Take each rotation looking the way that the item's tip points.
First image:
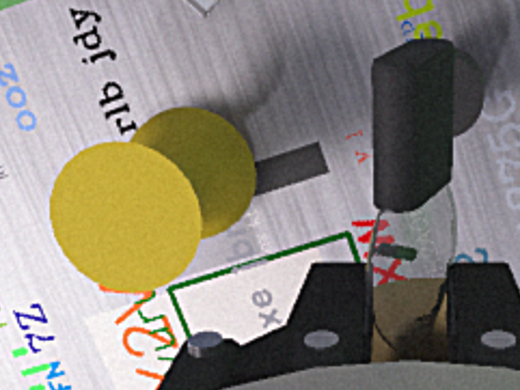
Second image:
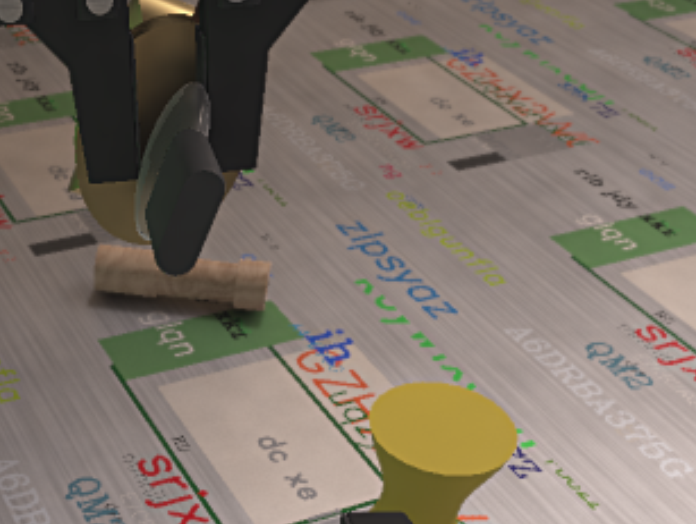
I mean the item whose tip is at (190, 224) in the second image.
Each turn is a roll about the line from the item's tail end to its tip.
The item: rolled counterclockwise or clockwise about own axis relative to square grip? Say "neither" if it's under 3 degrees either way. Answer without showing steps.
Counterclockwise
